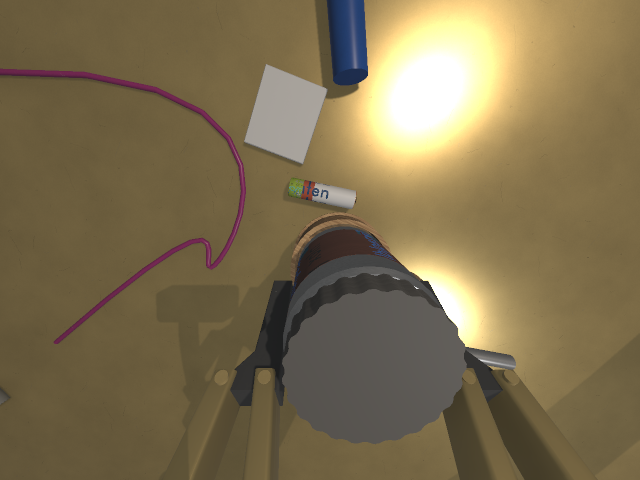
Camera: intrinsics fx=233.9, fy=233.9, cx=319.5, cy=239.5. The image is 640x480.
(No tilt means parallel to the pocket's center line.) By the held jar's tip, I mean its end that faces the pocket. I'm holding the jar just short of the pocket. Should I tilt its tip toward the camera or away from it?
Away from the camera.
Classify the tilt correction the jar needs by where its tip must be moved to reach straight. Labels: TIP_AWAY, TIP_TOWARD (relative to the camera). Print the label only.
TIP_AWAY
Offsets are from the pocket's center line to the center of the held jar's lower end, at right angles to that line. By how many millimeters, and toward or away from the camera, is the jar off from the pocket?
2 mm toward the camera.
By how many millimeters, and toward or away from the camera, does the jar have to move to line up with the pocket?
2 mm away from the camera.
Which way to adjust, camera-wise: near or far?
Far.
